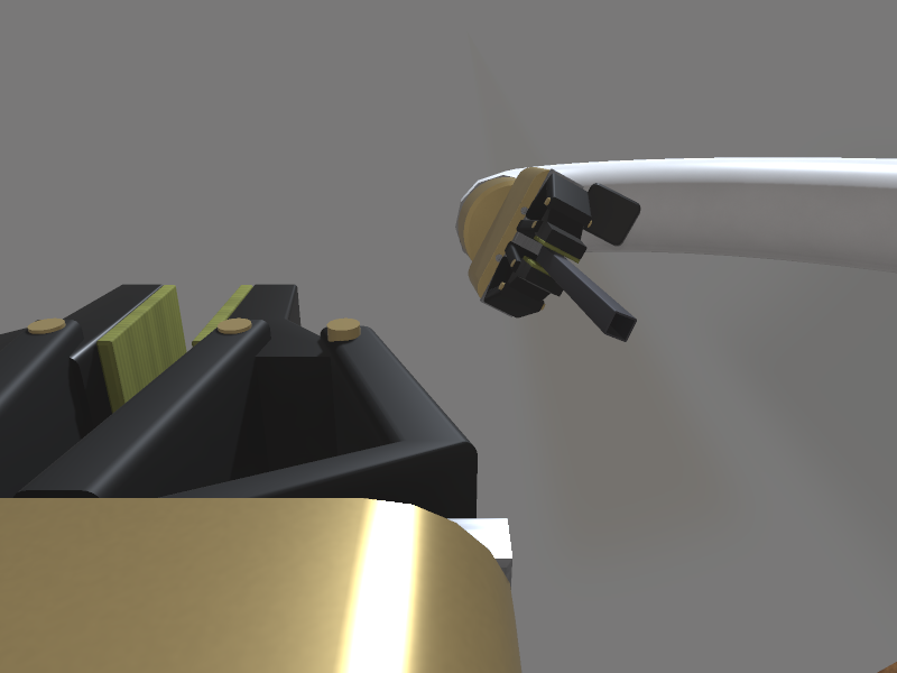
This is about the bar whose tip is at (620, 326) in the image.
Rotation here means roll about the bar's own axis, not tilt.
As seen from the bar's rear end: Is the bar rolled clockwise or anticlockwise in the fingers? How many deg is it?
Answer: clockwise, 5°
